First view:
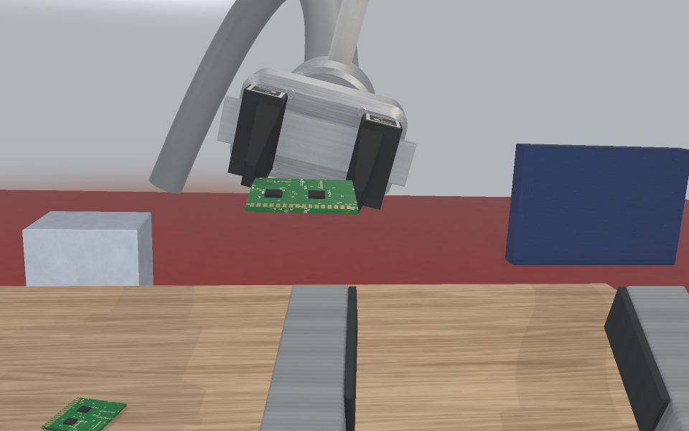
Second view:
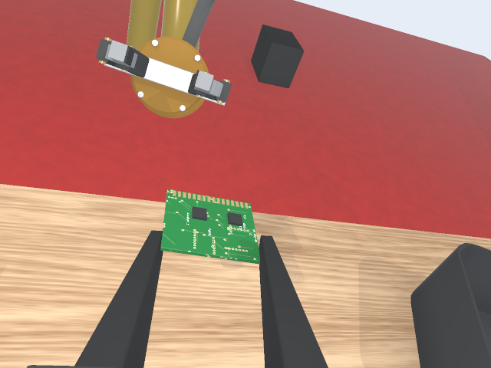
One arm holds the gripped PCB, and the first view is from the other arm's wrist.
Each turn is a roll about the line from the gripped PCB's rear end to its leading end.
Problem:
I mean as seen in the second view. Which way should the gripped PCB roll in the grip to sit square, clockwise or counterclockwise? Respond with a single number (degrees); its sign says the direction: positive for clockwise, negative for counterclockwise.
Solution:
-11.4
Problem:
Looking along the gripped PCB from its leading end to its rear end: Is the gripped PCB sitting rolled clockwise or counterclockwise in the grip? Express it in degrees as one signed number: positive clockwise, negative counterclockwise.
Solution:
-11.4
